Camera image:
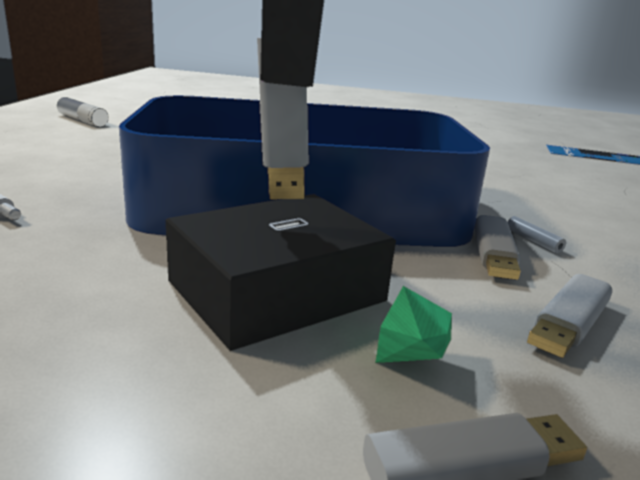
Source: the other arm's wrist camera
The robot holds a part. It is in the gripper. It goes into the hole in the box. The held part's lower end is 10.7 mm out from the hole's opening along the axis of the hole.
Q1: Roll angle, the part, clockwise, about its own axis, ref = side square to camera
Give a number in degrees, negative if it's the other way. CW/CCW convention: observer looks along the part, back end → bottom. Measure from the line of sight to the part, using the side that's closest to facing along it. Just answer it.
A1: 3
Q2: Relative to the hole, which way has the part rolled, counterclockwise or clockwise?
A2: Clockwise
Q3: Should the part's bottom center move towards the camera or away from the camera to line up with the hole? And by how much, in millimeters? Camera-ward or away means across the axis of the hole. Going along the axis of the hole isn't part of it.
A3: 0.9 mm away
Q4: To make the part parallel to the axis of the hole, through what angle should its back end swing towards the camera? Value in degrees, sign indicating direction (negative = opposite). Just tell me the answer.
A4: 2
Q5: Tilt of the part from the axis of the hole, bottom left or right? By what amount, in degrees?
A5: 5° right
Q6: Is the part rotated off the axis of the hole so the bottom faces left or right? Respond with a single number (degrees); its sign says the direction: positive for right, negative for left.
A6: 5
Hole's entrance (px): (288, 224)
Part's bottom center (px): (287, 197)
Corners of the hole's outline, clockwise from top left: (271, 224), (299, 219), (306, 223), (277, 229)
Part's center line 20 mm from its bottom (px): (285, 141)
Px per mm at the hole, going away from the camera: 1.1
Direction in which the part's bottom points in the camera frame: [0.01, 0.92, 0.38]
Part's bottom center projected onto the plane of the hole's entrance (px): (285, 225)
